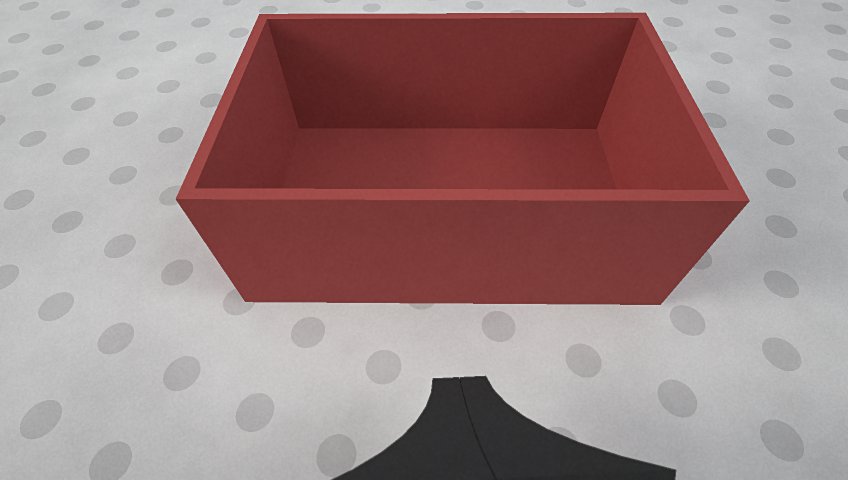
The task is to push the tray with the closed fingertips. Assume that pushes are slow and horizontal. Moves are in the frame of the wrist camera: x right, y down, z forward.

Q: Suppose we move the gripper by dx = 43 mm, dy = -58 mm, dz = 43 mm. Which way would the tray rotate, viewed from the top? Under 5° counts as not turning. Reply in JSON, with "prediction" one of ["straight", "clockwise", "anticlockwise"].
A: {"prediction": "anticlockwise"}

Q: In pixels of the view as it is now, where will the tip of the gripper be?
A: (570, 189)

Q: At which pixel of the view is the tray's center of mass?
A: (450, 166)

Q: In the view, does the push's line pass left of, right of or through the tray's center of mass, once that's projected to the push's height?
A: Right of it

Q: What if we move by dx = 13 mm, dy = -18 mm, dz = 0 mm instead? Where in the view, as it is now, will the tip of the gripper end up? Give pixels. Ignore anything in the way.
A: (509, 324)

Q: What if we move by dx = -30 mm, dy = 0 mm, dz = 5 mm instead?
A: (349, 384)
